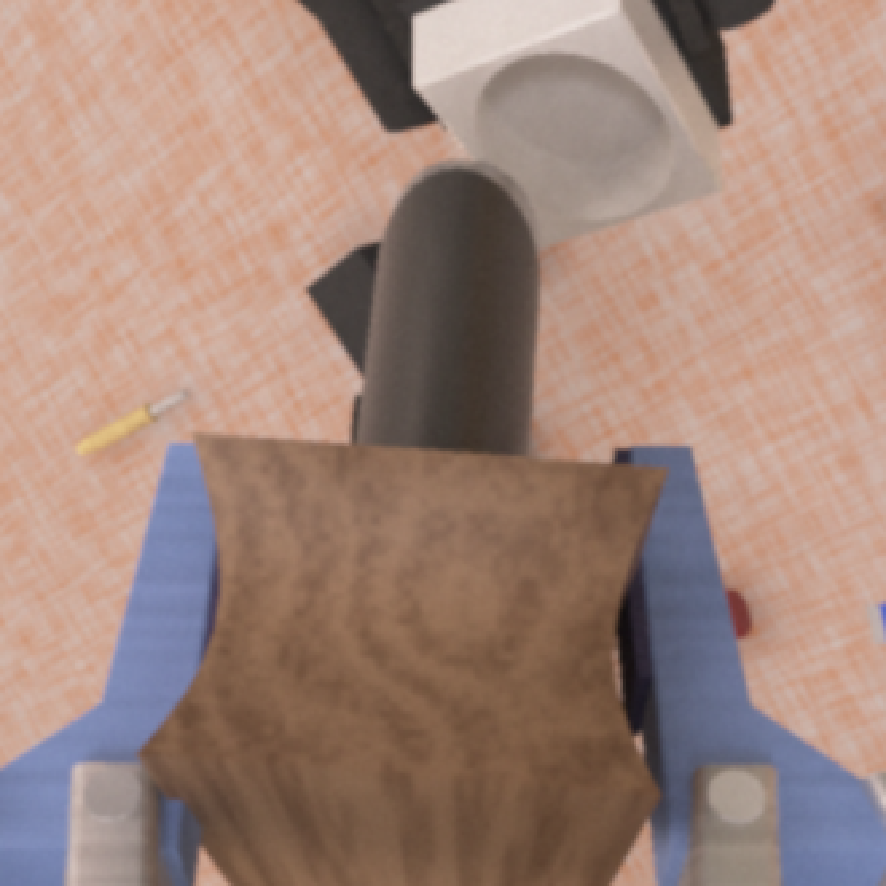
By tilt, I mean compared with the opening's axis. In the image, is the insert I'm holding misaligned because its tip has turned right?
Yes
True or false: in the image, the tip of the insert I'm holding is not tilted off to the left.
True
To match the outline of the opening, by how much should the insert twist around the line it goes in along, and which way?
Anticlockwise, 28°.
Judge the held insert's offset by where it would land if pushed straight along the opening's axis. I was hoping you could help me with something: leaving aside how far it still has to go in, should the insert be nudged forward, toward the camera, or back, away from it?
forward
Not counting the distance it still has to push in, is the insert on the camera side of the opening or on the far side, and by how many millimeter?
On the far side, 3.4 mm.
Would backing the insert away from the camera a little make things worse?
Yes
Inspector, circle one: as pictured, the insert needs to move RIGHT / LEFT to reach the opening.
Right
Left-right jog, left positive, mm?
-12.3 mm
